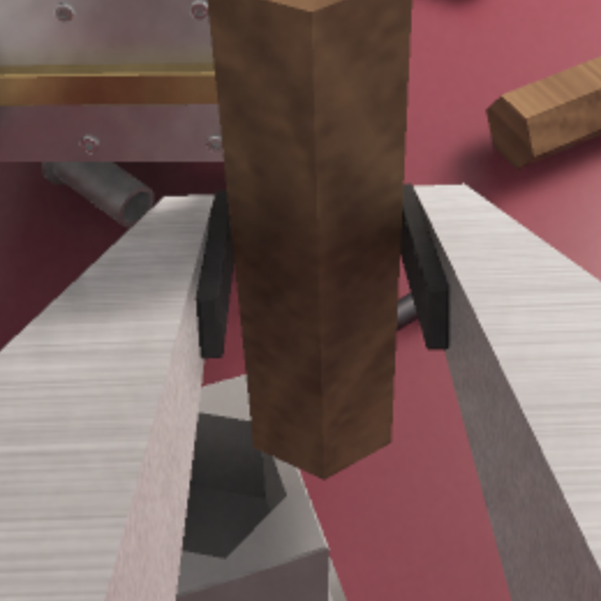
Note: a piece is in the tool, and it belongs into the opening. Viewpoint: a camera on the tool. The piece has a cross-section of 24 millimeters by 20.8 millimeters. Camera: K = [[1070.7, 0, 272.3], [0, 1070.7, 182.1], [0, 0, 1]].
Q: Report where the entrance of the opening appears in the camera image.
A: (201, 479)

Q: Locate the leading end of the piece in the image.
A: (320, 412)

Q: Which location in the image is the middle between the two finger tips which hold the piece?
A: (314, 212)

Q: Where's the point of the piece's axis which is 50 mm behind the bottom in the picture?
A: (313, 171)

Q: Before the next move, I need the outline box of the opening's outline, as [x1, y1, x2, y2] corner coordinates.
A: [120, 410, 283, 556]

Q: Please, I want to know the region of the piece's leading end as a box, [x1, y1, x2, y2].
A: [253, 354, 390, 476]

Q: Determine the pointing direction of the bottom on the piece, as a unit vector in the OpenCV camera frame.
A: [0.05, 0.74, 0.67]

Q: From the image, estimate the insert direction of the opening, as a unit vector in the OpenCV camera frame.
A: [0.03, 0.71, 0.71]

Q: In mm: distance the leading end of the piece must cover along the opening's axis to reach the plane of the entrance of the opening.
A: 11.0 mm

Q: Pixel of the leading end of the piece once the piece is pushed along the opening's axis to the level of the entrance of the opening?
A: (320, 450)

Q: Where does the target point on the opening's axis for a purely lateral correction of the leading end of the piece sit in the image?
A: (195, 442)

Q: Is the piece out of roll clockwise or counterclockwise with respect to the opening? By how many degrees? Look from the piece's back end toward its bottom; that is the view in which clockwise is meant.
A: Clockwise, 17 degrees

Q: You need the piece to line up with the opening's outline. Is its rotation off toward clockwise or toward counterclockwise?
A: It's off toward clockwise.

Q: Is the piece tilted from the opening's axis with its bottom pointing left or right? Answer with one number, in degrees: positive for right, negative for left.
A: 1

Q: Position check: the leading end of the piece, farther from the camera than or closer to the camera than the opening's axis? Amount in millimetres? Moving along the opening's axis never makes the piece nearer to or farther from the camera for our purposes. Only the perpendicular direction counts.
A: Farther, 3.6 mm

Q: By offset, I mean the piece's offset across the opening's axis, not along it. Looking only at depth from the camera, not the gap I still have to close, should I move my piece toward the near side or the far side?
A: Toward the near side.

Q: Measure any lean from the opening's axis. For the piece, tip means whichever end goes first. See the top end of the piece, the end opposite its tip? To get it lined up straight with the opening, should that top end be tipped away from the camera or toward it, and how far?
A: Toward the camera, 3 degrees.

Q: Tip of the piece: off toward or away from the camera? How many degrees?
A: Toward, 3°
